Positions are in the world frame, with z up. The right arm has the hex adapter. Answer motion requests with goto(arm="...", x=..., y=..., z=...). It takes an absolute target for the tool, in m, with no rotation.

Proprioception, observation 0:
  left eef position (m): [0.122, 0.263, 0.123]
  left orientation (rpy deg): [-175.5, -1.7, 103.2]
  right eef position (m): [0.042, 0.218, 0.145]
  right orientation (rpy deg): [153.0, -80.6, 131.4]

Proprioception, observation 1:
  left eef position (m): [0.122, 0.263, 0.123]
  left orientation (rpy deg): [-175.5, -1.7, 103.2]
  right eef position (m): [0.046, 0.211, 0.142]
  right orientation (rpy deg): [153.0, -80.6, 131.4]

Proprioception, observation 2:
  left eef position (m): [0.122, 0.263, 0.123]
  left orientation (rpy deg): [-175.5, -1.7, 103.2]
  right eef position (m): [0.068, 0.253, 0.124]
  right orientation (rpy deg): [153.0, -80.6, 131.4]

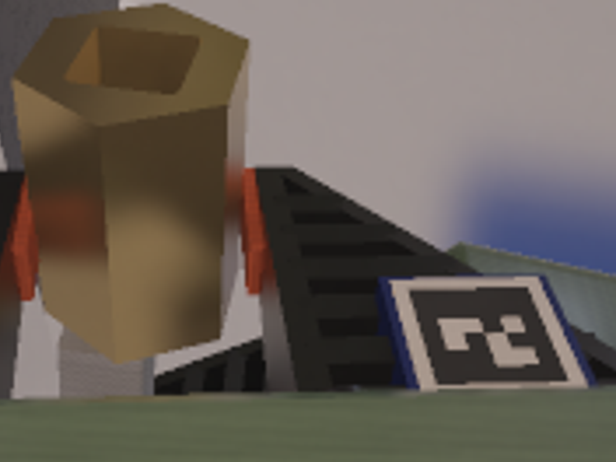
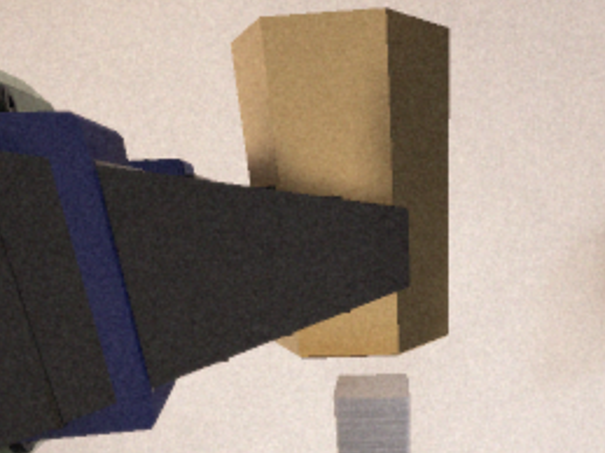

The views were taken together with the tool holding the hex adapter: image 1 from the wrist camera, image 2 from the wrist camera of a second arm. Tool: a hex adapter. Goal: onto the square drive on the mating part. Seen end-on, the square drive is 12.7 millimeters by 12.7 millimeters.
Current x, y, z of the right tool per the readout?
[0.068, 0.253, 0.124]
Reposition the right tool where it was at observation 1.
goto(arm="right", x=0.046, y=0.211, z=0.142)
